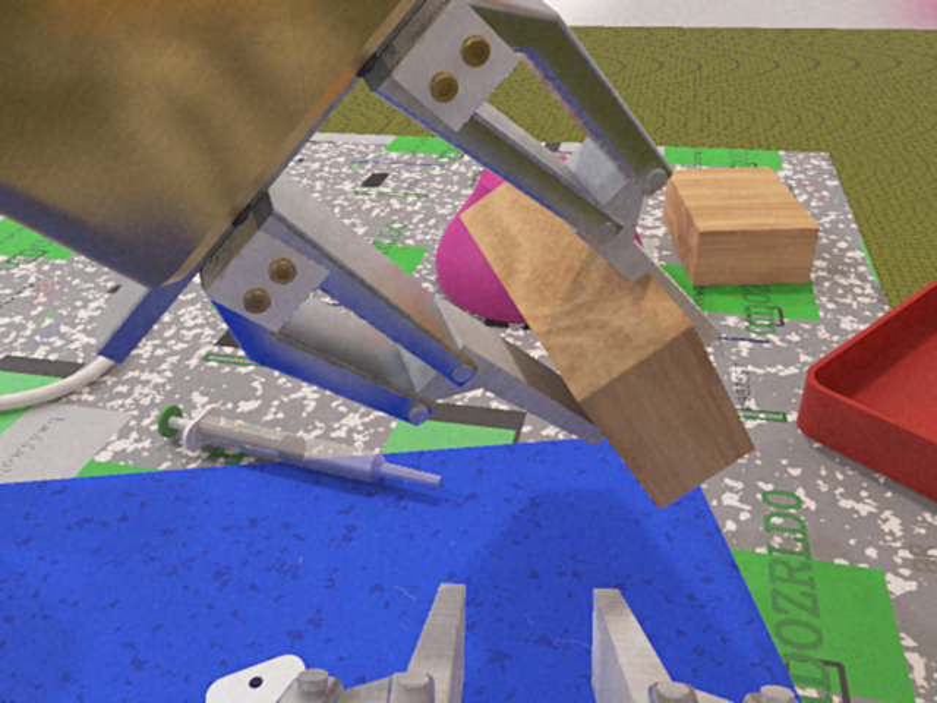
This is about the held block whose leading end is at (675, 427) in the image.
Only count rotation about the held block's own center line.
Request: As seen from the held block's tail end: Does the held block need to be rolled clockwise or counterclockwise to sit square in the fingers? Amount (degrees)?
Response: clockwise, 14 degrees
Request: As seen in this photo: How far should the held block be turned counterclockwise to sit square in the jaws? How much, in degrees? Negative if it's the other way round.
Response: 14
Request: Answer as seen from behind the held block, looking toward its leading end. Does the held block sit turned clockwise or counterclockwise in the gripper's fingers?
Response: counterclockwise
